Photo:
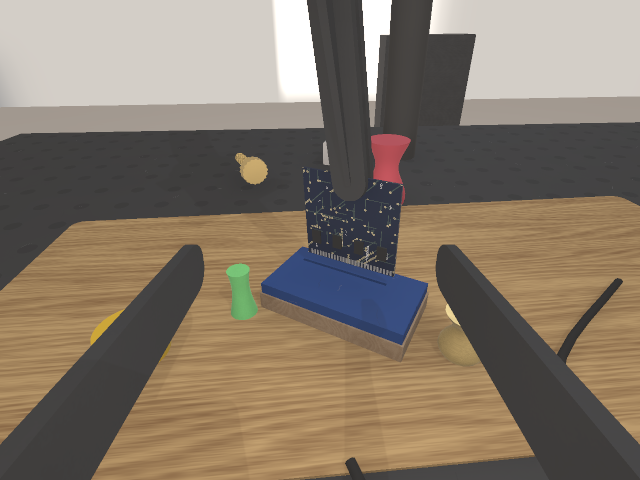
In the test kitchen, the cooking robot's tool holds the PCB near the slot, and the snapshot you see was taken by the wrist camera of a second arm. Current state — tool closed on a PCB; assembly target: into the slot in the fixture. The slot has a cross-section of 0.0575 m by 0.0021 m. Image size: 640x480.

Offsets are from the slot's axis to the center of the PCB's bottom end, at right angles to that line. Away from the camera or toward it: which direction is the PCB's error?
Toward the camera.
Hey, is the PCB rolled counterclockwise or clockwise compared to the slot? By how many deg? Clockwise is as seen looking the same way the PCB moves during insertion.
0°
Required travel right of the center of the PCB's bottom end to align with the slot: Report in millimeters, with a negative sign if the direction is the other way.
-3.9
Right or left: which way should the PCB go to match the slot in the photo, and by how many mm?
Left, 3.9 mm
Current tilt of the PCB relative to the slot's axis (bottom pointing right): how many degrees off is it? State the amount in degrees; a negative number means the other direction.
+1
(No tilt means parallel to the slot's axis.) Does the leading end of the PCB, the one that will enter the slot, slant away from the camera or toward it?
away
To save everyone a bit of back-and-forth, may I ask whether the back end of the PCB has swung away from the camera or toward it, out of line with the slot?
Toward
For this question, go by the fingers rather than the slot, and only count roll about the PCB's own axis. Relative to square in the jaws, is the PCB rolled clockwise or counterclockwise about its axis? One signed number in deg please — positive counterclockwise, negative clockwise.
+1
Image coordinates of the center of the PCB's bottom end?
(349, 263)
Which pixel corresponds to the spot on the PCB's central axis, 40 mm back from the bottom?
(349, 205)
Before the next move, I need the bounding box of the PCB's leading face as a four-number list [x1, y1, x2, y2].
[309, 251, 393, 277]
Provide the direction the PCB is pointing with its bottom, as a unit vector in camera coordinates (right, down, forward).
[0.04, 0.83, 0.56]
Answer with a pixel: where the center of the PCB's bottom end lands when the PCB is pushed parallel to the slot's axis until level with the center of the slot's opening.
(348, 273)
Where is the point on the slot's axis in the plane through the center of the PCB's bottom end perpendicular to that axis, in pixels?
(343, 261)
